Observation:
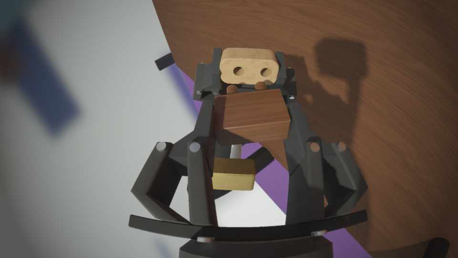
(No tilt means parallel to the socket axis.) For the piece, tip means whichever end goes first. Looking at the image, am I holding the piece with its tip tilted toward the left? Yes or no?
Yes

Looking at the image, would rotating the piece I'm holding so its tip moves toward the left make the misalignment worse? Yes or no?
Yes

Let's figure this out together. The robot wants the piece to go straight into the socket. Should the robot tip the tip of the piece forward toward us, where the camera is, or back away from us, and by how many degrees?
Forward toward us, 1.9 degrees.

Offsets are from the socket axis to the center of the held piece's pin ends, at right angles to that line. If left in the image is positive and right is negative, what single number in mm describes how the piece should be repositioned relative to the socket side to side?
-4.8 mm

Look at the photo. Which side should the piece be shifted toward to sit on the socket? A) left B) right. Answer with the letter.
B

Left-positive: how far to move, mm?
-4.8 mm

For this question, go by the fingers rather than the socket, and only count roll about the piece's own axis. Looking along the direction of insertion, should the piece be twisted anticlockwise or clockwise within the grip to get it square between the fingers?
clockwise

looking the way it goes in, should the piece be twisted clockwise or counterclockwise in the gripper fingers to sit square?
clockwise

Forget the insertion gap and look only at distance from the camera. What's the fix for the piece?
Move it toward the camera.

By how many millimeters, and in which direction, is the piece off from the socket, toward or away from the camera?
4.8 mm away from the camera

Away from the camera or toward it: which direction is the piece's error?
Away from the camera.

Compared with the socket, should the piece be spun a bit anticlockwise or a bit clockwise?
clockwise

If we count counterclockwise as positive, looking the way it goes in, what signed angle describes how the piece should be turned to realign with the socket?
-7.7°
